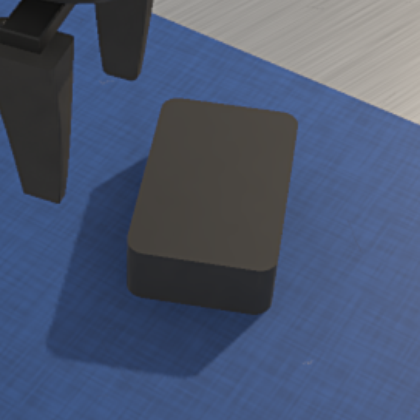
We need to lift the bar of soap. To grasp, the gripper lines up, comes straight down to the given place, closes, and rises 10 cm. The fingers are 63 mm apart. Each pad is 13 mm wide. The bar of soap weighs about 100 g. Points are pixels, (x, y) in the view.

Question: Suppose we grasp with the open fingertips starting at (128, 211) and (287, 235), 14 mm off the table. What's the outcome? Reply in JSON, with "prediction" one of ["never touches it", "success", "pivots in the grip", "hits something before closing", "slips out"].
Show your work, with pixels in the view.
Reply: Way in: clear.
The fingers overlap it by 11 mm from their tips.
Width at the pads: 56 mm
Once gripped, the pads press on it head-on.
Weight: about 100 g
Center of mass: (214, 201), 13 mm horizontally from the middle of where it's gripped
The pads can hold that.
Answer: {"prediction": "success"}
